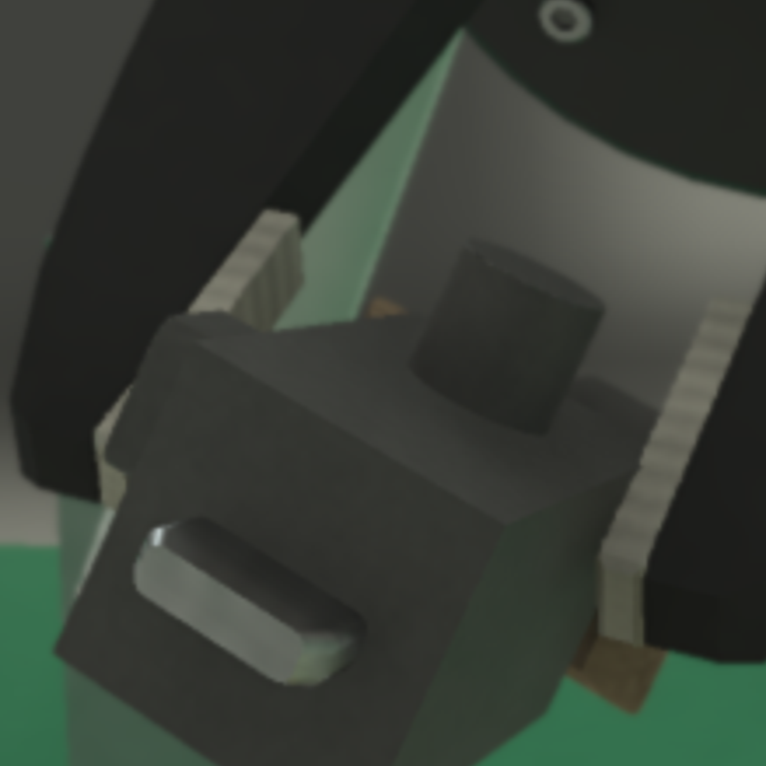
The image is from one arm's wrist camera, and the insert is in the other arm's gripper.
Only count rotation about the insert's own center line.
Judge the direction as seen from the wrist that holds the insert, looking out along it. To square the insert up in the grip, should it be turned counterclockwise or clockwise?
clockwise

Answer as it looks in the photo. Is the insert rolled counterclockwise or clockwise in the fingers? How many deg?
17° clockwise

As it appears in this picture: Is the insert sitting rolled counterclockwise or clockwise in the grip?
clockwise
